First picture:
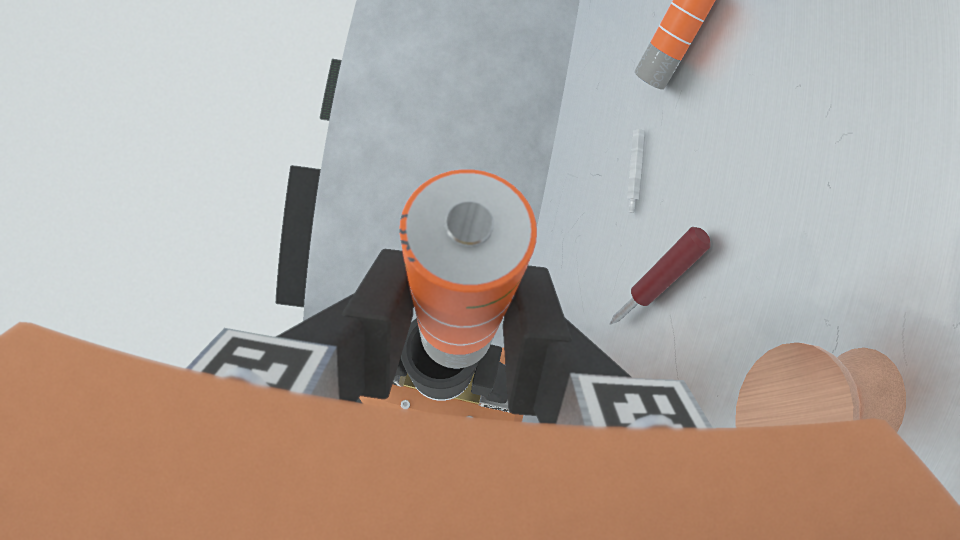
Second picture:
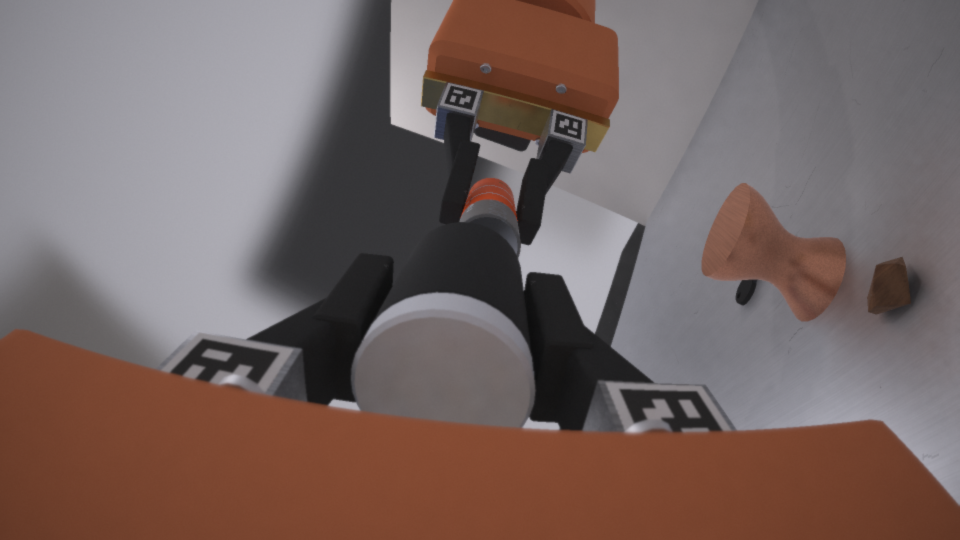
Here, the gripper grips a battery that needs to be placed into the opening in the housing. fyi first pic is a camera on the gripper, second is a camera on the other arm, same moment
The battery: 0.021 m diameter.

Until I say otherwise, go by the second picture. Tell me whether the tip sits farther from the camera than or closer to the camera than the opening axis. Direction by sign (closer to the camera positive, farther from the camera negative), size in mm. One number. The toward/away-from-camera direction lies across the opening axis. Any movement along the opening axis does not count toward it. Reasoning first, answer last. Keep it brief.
Tip at (486, 246), opening at (463, 277)
Gap along the axis ≈ 28.0 mm
Pushed straight in, it lands at (484, 280)
Its miss has a component of 0.4 px farther from the camera
Scale that way ≈ 3.71 px/mm
Offset = 0.4 / 3.71 = 0.1 mm
Answer: -0.1
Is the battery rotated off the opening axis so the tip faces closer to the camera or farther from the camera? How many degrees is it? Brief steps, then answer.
Tip at (486, 246)
50 mm back along its center line: (490, 210)
If it were straight, that would be at (490, 210)
The difference has a component of 0.0 px closer to the camera
At about 2.35 px/mm, that's 0.0 / 2.35 = 0.0 mm
Its tail end leans asin(0.0 / 50) = 0° that way
Answer: 0°
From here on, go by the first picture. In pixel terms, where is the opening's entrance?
(440, 348)
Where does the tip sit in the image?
(456, 333)
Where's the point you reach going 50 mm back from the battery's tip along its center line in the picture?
(463, 273)
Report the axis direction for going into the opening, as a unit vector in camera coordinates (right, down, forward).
[-0.08, 0.36, 0.93]
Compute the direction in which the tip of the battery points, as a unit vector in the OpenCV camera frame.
[-0.08, 0.36, 0.93]
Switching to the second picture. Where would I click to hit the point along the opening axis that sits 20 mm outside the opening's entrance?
(468, 252)
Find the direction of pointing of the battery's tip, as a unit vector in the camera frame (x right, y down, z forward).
[-0.04, 0.35, -0.94]
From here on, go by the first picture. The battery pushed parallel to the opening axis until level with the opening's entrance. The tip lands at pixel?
(454, 351)
